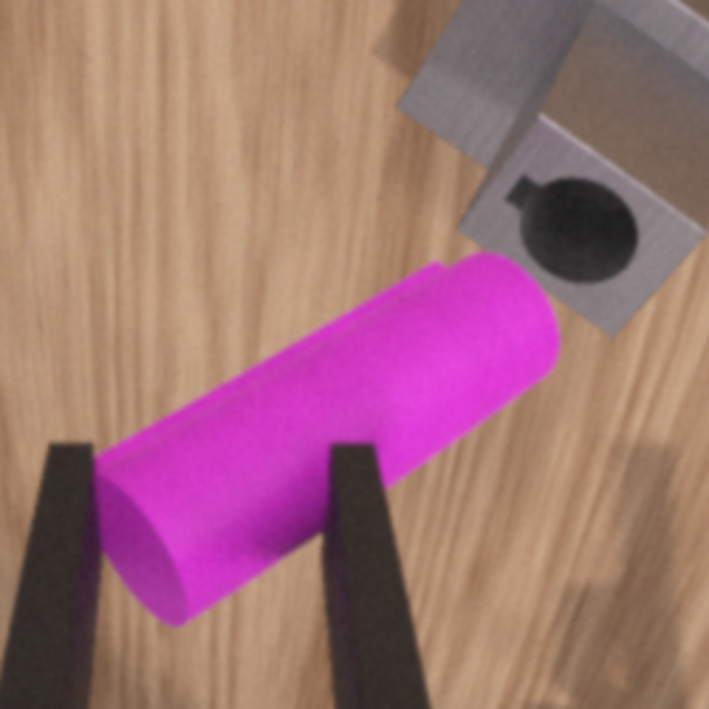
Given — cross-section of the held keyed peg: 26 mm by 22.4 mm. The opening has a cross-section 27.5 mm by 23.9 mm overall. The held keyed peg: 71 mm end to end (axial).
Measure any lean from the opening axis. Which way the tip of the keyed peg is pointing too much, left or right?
It points too much to the right.

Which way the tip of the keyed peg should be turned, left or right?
It should be turned to the left.

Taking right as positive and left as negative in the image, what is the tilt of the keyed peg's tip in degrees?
25°

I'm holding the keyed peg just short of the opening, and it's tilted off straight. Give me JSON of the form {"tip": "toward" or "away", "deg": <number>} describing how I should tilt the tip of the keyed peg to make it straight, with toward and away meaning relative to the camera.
{"tip": "away", "deg": 8}

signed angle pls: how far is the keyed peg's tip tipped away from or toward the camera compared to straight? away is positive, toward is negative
-8°

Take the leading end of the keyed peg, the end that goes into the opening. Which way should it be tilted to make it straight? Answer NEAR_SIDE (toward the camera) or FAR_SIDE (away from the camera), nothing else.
FAR_SIDE

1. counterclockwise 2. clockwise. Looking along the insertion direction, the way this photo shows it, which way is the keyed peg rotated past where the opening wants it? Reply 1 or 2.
1

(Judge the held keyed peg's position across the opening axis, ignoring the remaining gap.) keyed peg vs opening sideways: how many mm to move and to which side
6.5 mm, right

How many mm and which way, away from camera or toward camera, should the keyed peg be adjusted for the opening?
11.3 mm away from the camera.

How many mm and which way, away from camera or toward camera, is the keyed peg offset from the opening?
11.3 mm toward the camera.

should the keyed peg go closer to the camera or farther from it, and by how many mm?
farther from the camera, 11.3 mm
